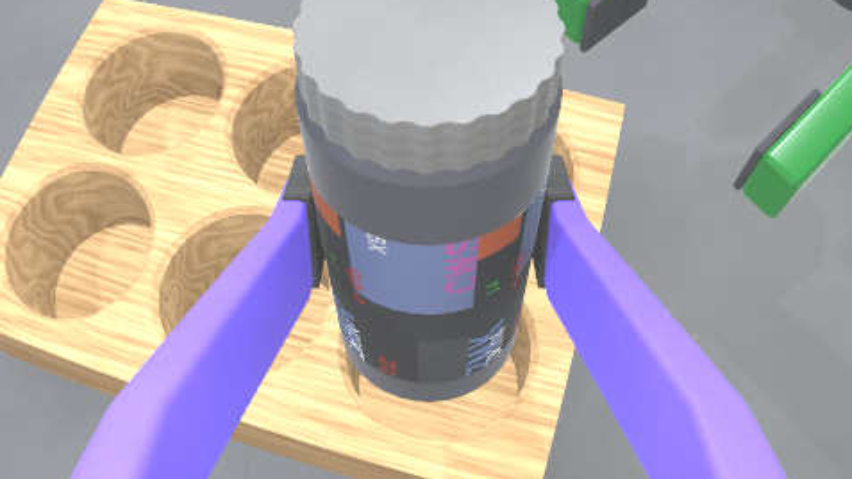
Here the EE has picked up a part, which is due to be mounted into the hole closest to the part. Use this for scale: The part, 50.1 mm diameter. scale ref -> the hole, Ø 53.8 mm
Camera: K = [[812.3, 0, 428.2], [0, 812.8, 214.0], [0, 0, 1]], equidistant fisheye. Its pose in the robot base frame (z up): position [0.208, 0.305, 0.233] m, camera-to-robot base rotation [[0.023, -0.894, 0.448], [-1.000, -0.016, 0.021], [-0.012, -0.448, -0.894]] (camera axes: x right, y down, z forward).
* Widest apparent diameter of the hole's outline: 186 px
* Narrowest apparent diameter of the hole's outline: 176 px
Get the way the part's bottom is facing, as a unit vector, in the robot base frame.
[-0.14, 0.01, -0.99]
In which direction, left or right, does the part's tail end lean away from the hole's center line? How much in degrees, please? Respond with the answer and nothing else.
1 deg right
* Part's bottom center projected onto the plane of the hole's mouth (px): [428, 326]
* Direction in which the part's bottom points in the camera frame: [0.00, 0.57, 0.82]
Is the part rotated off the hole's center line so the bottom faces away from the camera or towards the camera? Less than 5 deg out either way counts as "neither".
Towards
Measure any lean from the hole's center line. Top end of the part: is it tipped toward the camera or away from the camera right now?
away
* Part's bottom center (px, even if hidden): [428, 323]
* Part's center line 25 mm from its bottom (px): [428, 278]
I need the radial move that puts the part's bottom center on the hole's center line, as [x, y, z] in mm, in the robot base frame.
[-6.0, -2.8, 0.0]
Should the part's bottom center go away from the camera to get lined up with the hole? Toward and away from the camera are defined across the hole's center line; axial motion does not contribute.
No
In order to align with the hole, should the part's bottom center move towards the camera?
Yes
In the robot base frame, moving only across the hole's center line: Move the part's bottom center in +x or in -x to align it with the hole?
-x
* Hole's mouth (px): [438, 346]
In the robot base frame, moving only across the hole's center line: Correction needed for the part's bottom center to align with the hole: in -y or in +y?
-y
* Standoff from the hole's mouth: 3.4 mm
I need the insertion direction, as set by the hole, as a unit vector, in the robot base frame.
[0.00, 0.00, -1.00]
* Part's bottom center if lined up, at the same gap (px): [438, 343]
